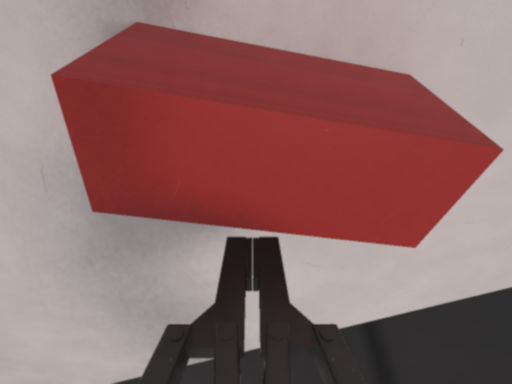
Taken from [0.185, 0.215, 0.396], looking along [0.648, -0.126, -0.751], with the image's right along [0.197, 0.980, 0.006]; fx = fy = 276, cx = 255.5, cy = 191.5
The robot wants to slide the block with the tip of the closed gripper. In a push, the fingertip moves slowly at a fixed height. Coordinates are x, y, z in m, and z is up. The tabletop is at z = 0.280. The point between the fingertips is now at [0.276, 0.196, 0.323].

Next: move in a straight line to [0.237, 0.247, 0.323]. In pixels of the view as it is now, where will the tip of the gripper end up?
[391, 142]

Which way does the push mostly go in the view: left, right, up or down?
right

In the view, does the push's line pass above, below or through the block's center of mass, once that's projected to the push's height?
Below it

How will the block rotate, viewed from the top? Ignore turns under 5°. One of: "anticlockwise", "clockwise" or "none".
anticlockwise

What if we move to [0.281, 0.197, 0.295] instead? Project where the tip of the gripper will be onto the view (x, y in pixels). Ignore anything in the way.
[257, 205]

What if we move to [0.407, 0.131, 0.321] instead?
[204, 358]

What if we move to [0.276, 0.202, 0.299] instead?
[264, 201]
